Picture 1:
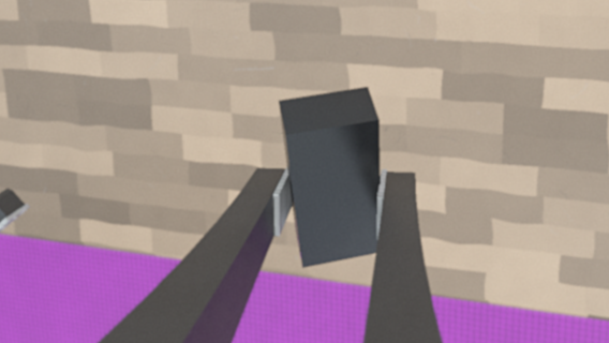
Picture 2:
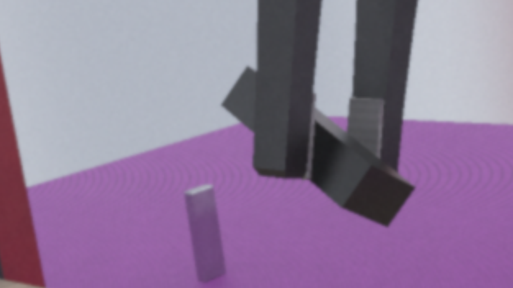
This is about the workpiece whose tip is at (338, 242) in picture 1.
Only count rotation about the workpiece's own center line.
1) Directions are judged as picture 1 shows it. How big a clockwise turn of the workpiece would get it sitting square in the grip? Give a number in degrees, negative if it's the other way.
16
